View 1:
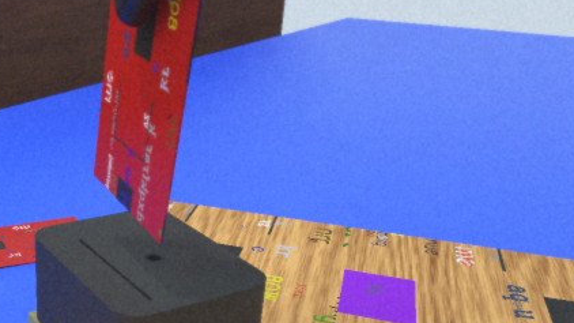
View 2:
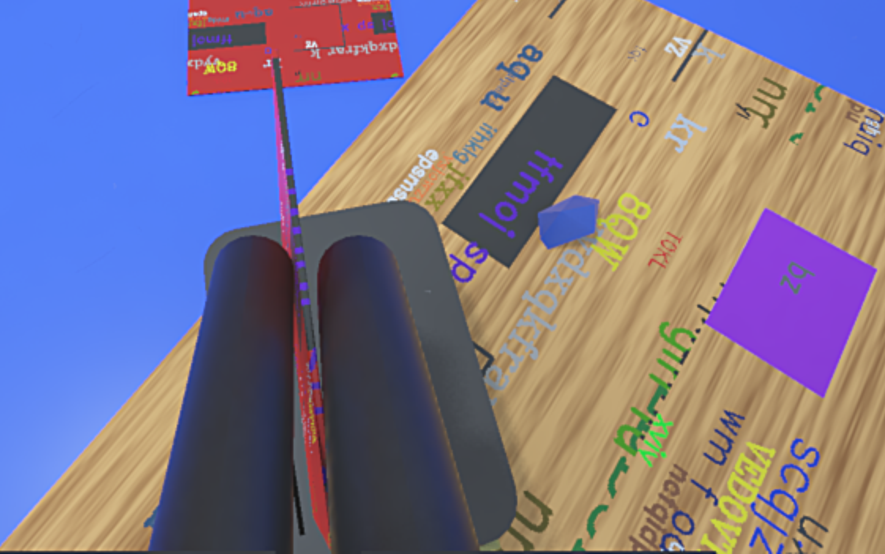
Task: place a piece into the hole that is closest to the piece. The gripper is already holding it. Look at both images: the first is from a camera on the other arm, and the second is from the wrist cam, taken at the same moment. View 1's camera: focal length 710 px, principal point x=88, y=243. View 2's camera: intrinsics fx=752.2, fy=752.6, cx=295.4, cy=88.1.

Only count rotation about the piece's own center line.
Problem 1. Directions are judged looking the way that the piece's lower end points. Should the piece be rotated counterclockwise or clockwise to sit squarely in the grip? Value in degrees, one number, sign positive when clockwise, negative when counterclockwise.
7
